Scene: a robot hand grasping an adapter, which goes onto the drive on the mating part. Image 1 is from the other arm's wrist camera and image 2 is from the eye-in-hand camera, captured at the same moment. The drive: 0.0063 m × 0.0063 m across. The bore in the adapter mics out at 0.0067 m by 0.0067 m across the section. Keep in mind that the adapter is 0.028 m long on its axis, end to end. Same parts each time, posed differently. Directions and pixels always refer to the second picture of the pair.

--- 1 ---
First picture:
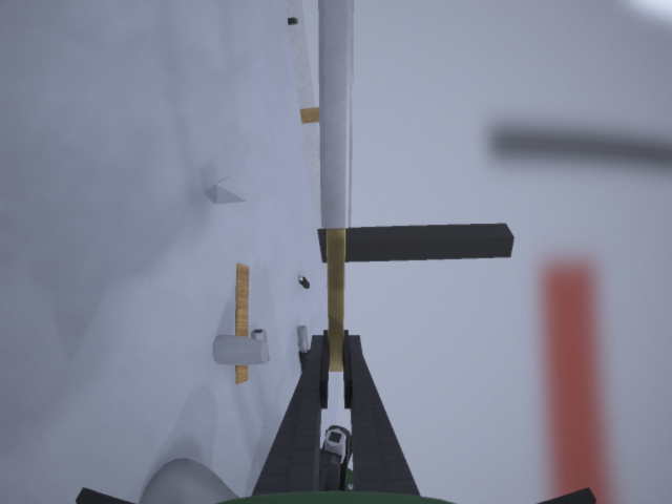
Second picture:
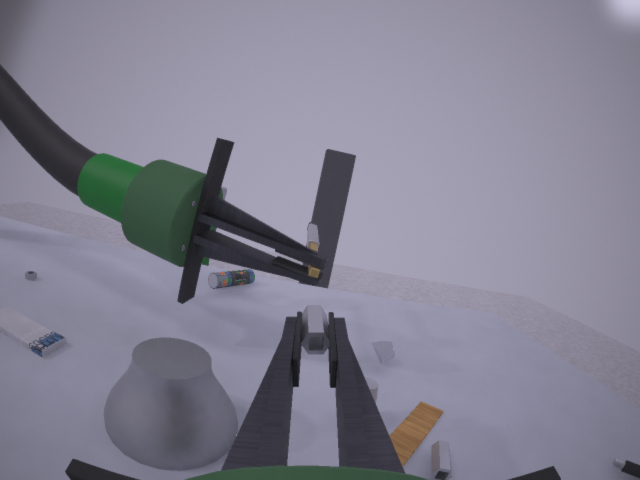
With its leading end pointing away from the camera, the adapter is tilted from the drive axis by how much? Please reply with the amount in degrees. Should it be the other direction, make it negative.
0
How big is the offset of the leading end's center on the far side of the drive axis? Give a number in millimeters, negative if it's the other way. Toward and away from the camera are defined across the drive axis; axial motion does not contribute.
0.1
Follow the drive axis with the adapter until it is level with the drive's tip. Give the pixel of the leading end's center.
[312, 273]

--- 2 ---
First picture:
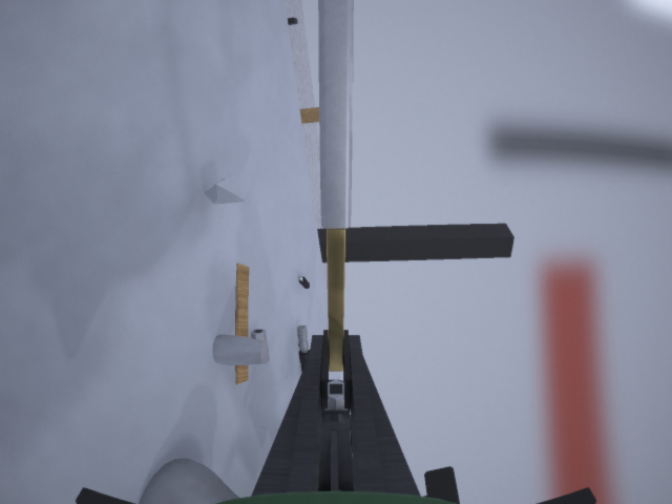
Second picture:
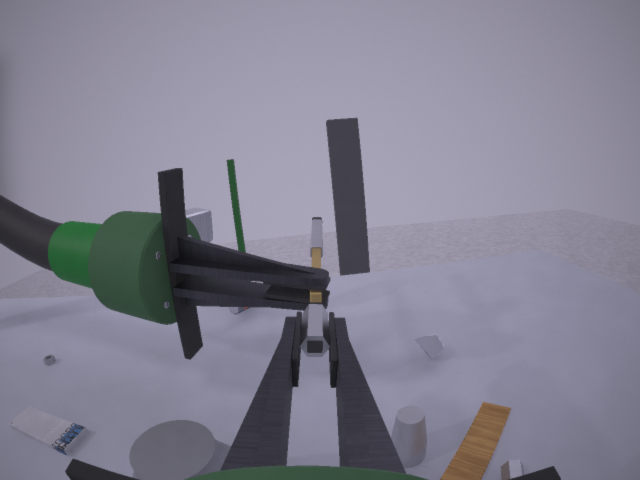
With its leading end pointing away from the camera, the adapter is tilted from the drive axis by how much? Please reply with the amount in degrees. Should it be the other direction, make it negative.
0
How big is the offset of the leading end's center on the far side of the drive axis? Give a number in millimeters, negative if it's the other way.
0.0
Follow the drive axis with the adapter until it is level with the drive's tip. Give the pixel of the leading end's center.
[315, 298]

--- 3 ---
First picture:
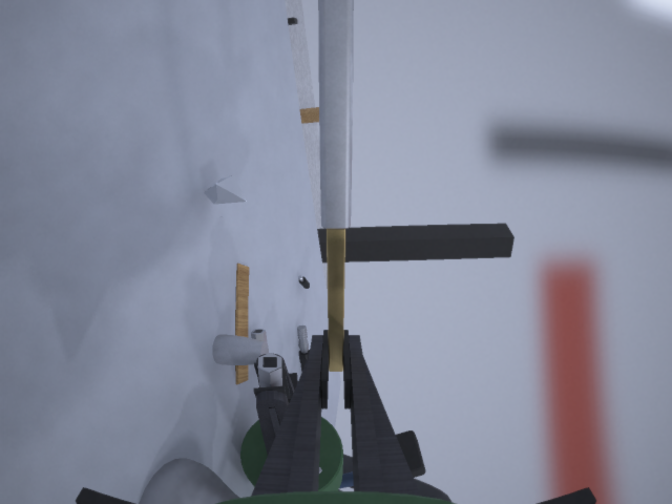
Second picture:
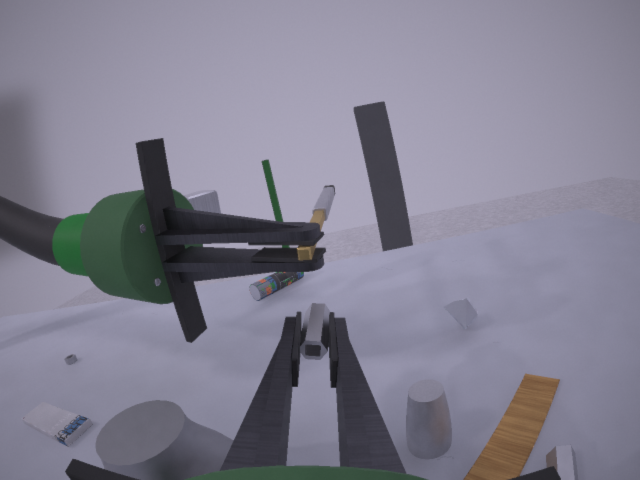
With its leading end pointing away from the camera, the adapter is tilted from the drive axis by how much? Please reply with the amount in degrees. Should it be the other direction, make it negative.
-5
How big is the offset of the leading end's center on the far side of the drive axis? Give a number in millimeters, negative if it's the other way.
27.8
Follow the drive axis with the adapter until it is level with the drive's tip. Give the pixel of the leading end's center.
[318, 311]

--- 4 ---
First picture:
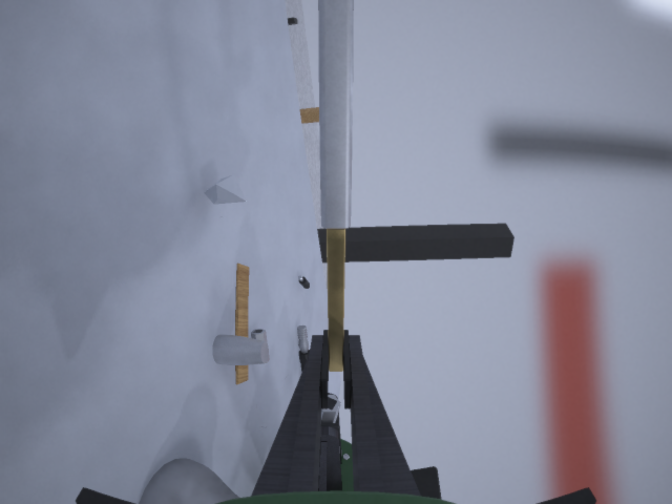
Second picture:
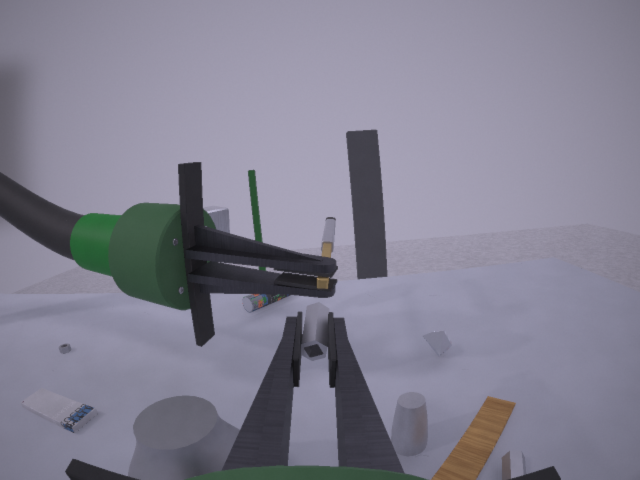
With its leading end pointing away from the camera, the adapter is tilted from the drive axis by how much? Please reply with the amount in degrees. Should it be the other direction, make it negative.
-9
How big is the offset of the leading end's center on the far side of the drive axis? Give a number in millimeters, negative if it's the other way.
3.6
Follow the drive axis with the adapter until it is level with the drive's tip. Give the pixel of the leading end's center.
[320, 289]

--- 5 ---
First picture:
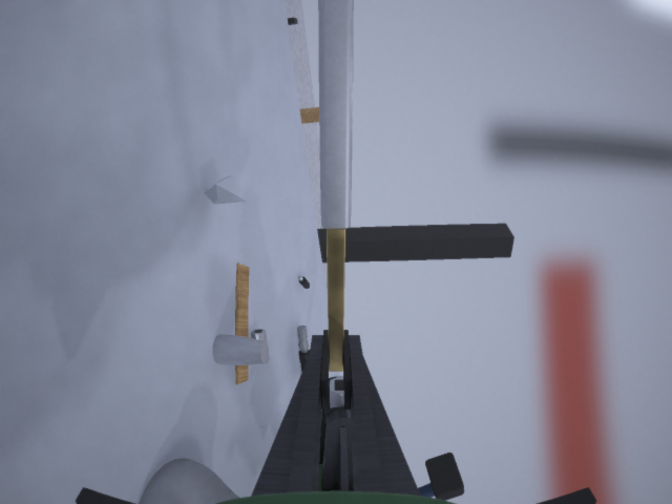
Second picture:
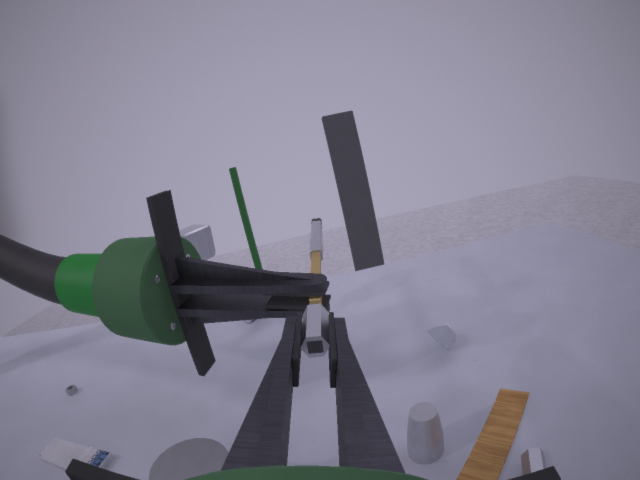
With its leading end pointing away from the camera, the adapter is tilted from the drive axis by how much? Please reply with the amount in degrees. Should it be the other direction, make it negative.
0
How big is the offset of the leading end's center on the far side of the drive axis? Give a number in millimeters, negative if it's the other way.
-2.6
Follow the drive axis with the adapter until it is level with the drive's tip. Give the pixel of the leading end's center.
[315, 300]
